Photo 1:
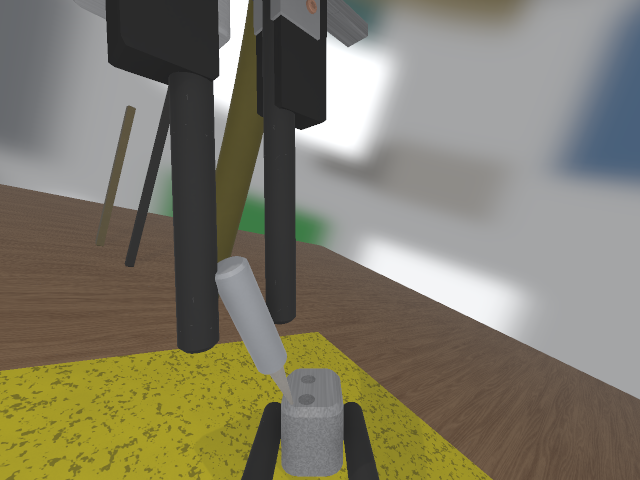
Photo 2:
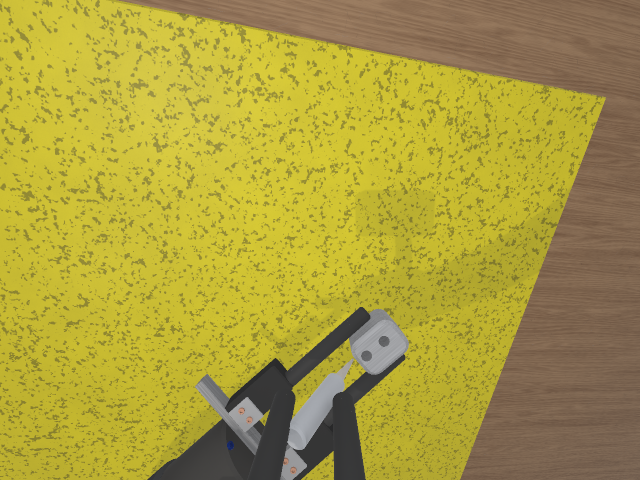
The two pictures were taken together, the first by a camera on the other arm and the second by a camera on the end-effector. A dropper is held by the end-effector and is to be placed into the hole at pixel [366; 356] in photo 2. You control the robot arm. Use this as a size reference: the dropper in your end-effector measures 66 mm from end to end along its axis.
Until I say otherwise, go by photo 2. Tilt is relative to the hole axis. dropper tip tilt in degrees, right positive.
27

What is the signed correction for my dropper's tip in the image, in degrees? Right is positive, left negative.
-27°
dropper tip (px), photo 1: (291, 403)
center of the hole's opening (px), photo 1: (306, 399)
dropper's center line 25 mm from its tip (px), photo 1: (272, 361)
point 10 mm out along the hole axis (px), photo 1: (306, 376)
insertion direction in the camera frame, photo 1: [0.00, 1.00, 0.06]
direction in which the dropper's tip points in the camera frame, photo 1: [0.23, 0.86, 0.45]
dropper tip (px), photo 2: (352, 359)
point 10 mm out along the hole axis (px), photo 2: (368, 363)
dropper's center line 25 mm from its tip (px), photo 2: (335, 382)
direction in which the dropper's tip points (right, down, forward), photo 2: [0.48, -0.12, 0.87]
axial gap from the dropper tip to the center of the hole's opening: 3 mm
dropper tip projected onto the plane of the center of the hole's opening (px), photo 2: (352, 357)
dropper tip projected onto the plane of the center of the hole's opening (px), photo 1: (291, 411)

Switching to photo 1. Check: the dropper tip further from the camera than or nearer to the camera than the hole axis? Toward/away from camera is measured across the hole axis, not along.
nearer
